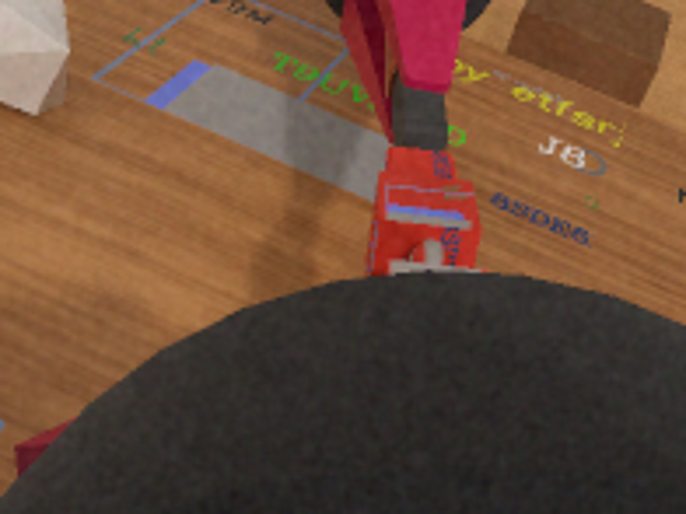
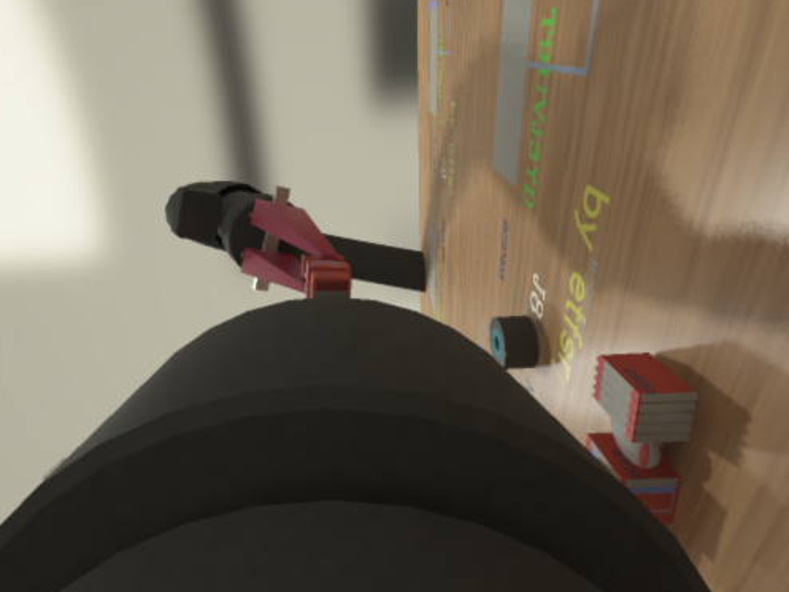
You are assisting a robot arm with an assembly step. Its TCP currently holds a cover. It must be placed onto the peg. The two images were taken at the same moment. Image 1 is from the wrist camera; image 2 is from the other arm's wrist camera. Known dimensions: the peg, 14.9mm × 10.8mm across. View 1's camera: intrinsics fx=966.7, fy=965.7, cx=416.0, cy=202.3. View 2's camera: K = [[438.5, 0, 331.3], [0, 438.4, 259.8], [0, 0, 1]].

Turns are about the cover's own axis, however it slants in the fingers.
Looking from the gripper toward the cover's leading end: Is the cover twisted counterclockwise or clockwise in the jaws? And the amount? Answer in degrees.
11° clockwise
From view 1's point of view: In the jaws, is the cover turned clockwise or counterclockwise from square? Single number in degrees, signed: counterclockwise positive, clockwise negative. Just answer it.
-11
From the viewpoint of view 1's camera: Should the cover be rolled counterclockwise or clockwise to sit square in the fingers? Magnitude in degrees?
11° counterclockwise
